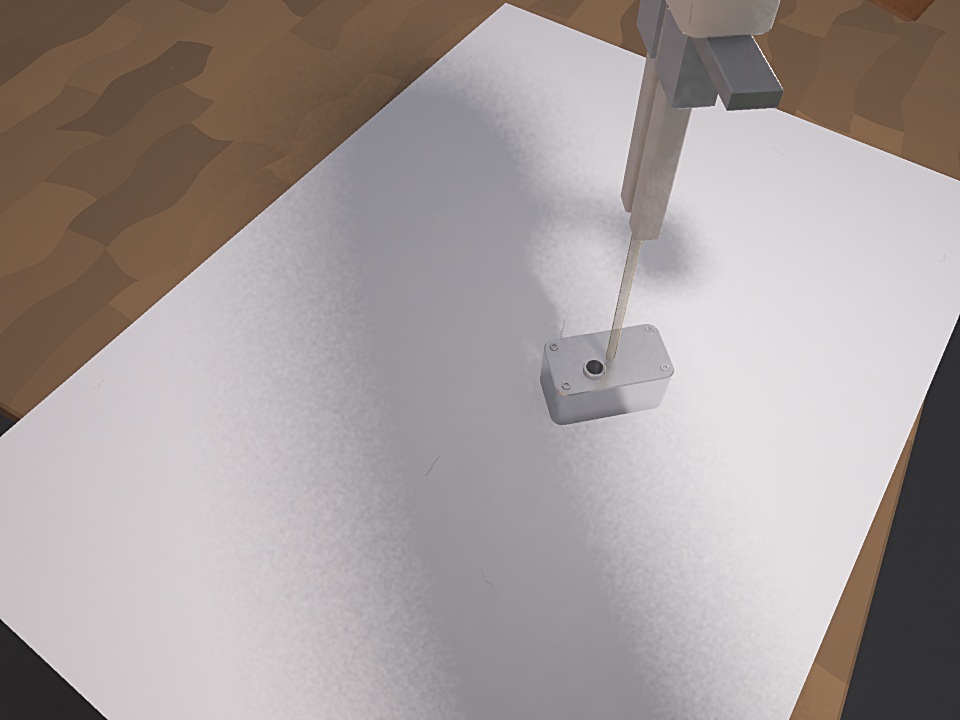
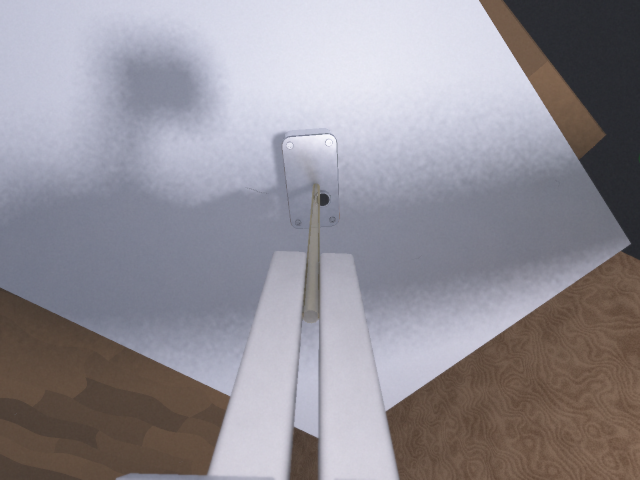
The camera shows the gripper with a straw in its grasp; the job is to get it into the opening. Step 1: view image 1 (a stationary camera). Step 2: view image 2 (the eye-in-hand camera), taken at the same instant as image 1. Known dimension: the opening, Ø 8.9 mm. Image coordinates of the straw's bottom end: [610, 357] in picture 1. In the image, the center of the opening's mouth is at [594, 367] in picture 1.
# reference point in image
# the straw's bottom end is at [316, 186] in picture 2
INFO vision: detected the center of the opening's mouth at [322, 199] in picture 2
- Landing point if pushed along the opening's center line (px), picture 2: [316, 186]
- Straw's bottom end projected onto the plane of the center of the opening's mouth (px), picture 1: [610, 358]
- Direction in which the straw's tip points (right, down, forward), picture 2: [0.00, -0.44, 0.90]
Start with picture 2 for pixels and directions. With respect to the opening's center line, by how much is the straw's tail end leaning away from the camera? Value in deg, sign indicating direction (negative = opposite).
-1
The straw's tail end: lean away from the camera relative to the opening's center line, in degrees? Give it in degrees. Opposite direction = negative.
-1
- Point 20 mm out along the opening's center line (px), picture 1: [600, 345]
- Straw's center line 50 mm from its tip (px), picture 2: [315, 214]
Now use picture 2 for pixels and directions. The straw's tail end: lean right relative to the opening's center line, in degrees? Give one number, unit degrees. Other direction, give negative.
-4
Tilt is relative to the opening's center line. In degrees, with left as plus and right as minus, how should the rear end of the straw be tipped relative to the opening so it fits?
-4°
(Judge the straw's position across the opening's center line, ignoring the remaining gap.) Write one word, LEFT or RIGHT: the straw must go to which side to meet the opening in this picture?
RIGHT
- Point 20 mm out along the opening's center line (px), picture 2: [325, 210]
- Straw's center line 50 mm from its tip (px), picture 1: [624, 292]
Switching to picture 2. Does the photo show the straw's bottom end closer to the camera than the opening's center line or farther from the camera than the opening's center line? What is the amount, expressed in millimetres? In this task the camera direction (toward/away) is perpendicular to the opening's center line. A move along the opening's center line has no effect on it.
Closer, 9.8 mm
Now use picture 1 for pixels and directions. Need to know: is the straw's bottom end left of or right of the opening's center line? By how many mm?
Right, 6.4 mm
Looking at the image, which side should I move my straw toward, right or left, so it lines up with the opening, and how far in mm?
Left, 6.4 mm
